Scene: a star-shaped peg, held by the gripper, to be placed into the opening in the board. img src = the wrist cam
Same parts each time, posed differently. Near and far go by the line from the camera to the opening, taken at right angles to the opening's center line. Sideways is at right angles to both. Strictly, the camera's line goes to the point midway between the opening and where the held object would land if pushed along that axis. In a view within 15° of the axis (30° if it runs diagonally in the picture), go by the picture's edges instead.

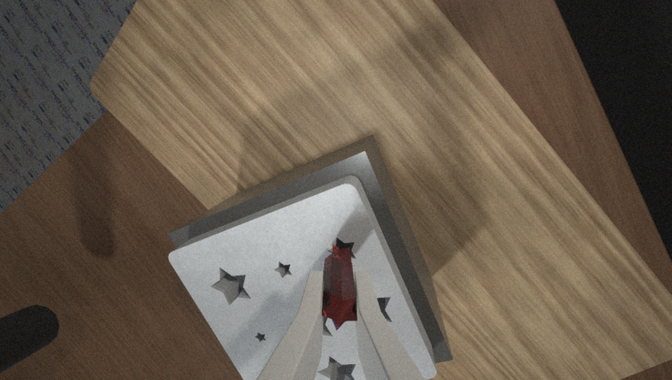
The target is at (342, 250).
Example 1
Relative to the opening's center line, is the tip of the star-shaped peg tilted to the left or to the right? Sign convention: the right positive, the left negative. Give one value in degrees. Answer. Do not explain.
-7
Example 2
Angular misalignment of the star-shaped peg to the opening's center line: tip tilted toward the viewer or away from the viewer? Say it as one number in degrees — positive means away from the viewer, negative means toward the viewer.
+9
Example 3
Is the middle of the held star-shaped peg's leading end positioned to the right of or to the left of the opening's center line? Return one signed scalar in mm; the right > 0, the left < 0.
-1.1
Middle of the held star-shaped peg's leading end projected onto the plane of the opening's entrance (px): (340, 252)

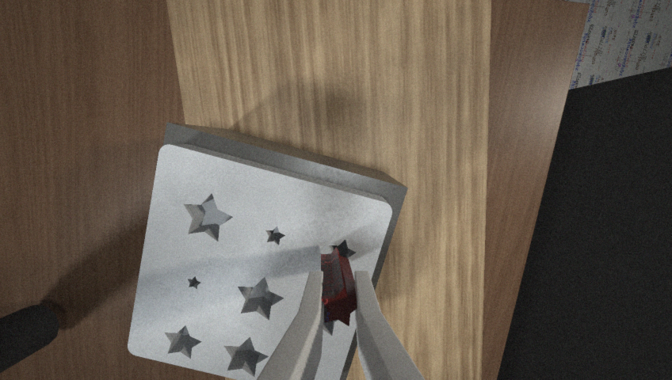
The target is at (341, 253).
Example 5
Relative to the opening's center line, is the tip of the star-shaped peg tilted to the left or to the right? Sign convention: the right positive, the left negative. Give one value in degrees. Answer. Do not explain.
-3
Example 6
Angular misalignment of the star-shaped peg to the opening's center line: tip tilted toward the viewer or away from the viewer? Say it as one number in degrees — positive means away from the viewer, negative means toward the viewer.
+4
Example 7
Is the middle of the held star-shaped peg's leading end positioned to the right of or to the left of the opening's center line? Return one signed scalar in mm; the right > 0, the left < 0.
-5.0
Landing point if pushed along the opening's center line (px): (334, 254)

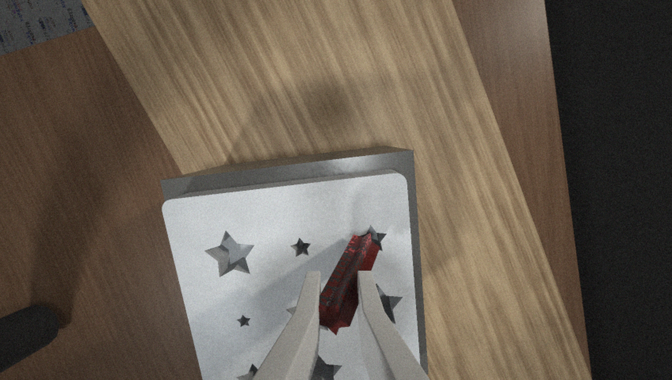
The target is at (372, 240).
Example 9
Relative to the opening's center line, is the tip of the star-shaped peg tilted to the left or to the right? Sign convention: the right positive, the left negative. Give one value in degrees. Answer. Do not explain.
+24
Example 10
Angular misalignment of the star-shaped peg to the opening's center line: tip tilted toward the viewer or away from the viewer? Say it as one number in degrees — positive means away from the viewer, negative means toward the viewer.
-9
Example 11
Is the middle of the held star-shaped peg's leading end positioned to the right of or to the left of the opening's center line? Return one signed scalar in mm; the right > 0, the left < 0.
-5.0
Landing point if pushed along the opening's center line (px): (364, 240)

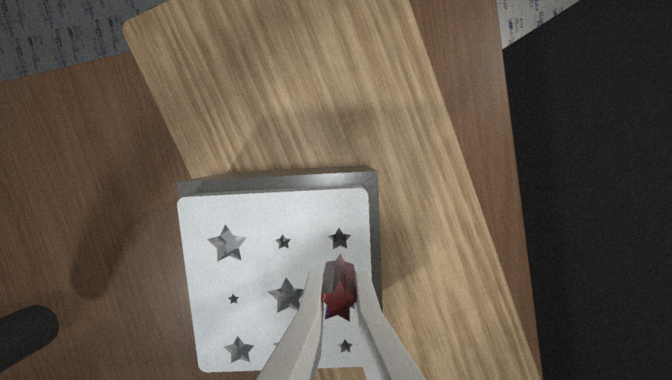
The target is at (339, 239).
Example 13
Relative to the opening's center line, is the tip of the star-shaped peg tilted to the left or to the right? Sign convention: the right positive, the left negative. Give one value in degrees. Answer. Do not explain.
0
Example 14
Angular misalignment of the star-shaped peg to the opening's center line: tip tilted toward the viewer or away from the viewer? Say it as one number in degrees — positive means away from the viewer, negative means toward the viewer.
+8
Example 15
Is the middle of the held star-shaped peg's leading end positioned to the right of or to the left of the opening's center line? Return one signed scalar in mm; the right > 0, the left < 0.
+0.3
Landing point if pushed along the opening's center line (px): (339, 242)

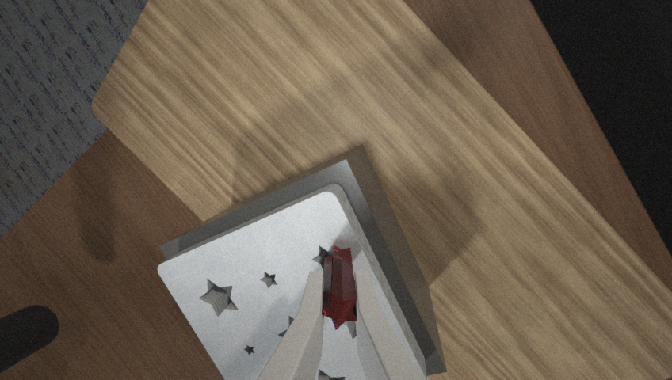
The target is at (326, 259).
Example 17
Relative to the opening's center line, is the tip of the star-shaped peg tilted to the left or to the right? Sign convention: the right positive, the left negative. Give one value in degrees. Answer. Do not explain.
-8
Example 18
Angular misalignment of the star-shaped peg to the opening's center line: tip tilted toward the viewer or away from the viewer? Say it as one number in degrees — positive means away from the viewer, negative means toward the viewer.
+8
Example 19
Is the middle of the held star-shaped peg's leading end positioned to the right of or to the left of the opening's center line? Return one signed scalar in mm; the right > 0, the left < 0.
+7.3
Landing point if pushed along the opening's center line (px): (339, 255)

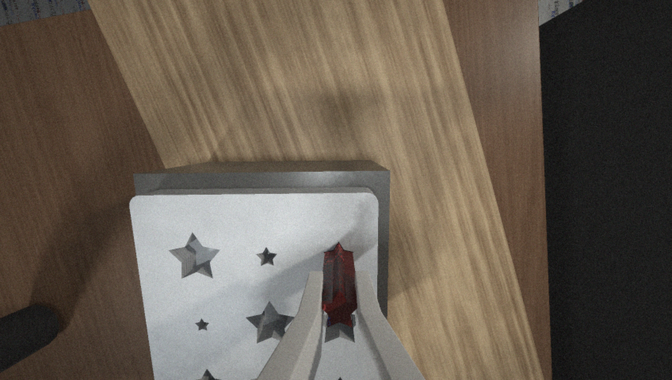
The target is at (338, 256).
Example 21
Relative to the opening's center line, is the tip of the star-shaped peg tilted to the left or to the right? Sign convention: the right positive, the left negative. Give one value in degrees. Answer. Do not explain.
0
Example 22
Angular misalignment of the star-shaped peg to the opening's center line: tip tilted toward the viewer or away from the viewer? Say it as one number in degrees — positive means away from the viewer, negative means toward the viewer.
0
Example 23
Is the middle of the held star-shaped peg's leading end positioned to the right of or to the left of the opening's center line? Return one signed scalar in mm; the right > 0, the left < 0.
0.0
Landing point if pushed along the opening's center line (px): (338, 256)

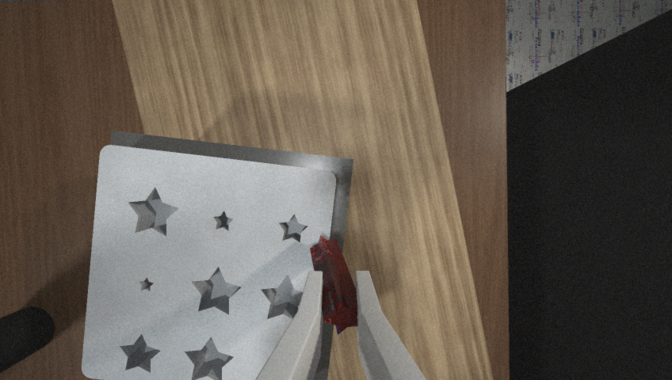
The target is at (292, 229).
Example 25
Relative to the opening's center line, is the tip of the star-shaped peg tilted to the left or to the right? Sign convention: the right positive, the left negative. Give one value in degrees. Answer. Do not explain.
-10
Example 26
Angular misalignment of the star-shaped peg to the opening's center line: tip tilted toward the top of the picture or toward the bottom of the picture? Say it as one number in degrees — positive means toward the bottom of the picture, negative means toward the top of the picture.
-18
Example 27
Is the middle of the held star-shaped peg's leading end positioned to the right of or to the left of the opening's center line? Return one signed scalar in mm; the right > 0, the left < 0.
+21.6
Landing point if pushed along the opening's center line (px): (324, 243)
